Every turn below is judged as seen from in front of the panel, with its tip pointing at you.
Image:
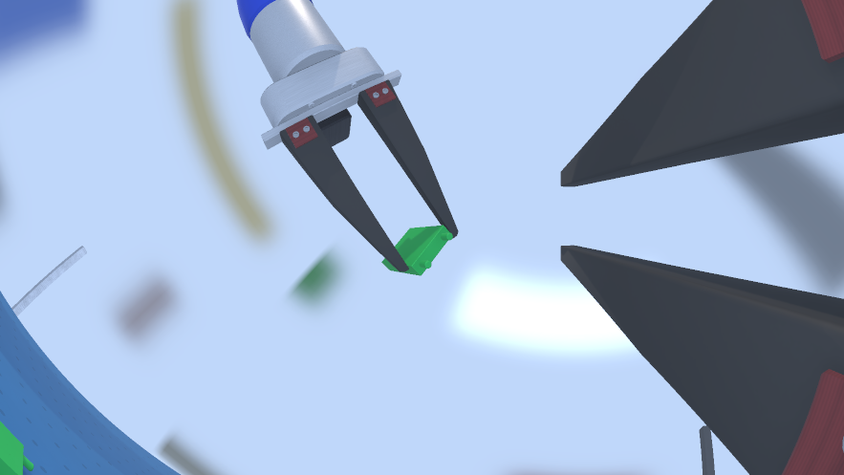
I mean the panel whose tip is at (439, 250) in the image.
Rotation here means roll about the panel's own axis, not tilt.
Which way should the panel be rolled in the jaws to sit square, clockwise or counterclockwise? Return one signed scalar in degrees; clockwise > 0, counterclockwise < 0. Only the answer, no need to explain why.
+14.5

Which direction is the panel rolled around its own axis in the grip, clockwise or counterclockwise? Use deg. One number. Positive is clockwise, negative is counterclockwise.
-14.5
